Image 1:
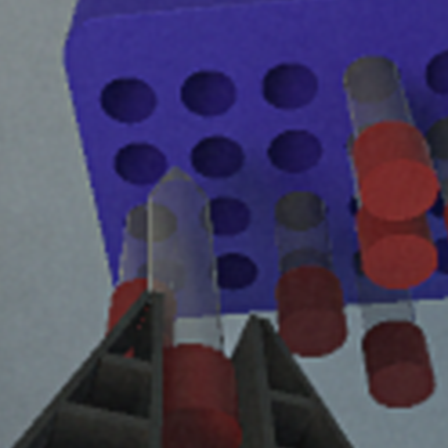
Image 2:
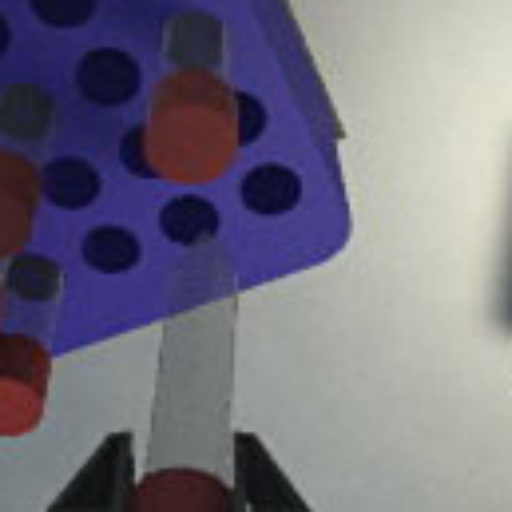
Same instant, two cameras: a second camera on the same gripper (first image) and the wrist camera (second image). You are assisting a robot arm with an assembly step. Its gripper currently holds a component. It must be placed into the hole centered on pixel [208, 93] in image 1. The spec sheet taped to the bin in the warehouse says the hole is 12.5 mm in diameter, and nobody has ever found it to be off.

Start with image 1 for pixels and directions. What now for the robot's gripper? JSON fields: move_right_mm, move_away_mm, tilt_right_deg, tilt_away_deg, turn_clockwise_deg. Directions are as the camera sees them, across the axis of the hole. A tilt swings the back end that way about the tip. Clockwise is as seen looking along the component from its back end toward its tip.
{"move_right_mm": 6.2, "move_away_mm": -7.6, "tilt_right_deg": -5, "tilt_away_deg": 4, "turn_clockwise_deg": 0}

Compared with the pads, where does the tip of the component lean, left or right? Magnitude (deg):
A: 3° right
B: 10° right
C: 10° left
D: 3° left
D

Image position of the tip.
x=175, y=172

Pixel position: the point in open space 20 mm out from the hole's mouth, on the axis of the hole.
x=207, y=150

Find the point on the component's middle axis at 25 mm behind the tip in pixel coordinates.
x=180, y=252

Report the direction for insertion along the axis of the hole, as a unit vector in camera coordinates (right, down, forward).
[0.00, -0.49, 0.87]

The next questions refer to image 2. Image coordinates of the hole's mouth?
x=189, y=220

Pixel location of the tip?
x=208, y=238

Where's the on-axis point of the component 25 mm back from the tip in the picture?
x=198, y=341

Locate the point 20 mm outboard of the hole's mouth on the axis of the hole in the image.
x=186, y=283

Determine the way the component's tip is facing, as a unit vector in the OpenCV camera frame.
[0.06, -0.57, 0.82]

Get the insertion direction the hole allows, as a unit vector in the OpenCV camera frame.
[0.00, -0.49, 0.87]

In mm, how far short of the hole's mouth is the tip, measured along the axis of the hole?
18.2 mm

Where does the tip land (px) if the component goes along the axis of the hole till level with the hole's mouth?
x=208, y=183

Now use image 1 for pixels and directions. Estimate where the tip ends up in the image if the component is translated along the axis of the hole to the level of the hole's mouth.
x=179, y=120
